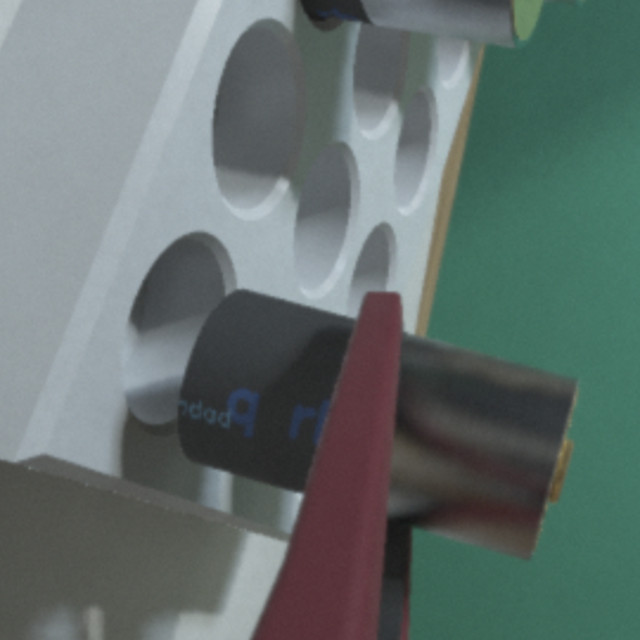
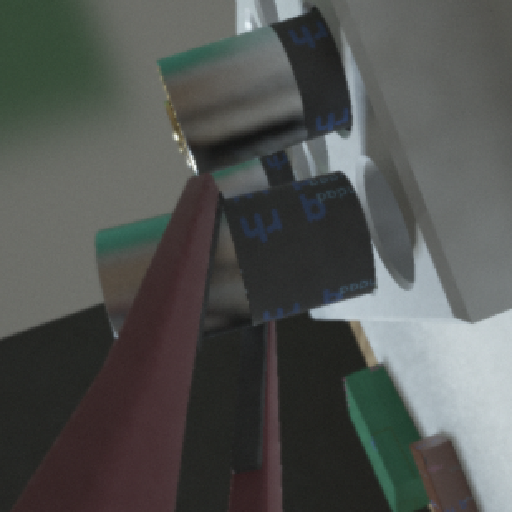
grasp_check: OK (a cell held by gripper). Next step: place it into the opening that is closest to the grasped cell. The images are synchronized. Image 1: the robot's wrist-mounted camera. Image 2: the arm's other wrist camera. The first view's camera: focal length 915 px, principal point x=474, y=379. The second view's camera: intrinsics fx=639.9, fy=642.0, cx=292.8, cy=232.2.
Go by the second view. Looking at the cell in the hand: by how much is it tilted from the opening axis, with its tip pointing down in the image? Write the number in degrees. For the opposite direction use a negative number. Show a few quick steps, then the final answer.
Tip at x=355, y=231
50 mm back along its center line: x=114, y=294
If it were straight, that would be at x=120, y=316
The difference has a component of 22.4 px up in the image
At about 5.1 px/mm, that's 22.4 / 5.1 = 4.4 mm
Its rear end leans asin(4.4 / 50) = 5° that way, so its tip points down in the image
So: 5
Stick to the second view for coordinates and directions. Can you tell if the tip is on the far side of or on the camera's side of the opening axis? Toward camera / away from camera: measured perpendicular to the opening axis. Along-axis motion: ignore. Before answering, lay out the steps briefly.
The second view: tip at x=355, y=231, opening at x=383, y=223
The first view: tip at x=220, y=375, opening at x=185, y=334
Let g be the gap along the axis, d the offset away from the second view's camera, and s the offset downward in the second view
s ≈ -0.4 mm
In the second view it looks 6.0 mm out along the axis: 0.97 g + 0.26 d = 6.0
In the first view it looks 4.5 mm across the axis (down is positive): -0.97 d - 0.26 s = 4.5
Solving: g = 7.4 mm, d = -4.5 mm
So: camera's side
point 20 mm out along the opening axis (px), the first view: x=311, y=365
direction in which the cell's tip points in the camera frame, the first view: [-0.96, -0.26, 0.12]
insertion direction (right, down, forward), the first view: [-0.95, -0.23, 0.20]
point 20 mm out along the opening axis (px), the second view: x=296, y=255
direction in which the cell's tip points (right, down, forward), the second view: [0.96, -0.25, 0.13]
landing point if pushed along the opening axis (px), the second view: x=387, y=219
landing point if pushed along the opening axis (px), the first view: x=175, y=364
